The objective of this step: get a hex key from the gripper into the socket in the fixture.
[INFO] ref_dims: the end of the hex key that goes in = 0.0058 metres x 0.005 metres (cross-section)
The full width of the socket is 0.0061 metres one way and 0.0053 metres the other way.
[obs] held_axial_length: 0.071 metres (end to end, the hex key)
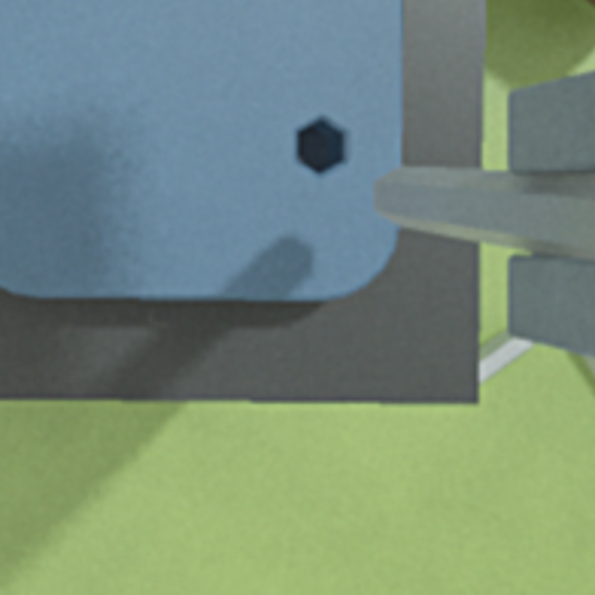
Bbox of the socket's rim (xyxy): [296, 120, 345, 173]

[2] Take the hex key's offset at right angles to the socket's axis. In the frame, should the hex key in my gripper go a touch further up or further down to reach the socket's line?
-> up
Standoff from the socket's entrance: 0.014 m
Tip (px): (398, 195)

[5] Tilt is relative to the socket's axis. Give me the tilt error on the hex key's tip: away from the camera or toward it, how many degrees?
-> Away from the camera, 4°
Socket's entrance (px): (321, 146)
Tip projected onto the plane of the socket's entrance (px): (355, 197)

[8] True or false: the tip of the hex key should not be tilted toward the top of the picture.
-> True

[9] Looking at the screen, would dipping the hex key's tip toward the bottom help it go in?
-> Yes
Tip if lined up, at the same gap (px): (360, 139)

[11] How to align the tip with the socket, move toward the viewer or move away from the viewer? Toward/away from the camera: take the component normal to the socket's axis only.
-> Toward

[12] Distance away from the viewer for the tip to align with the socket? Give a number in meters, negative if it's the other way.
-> -0.003
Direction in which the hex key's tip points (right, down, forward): [0.04, -0.04, 1.00]
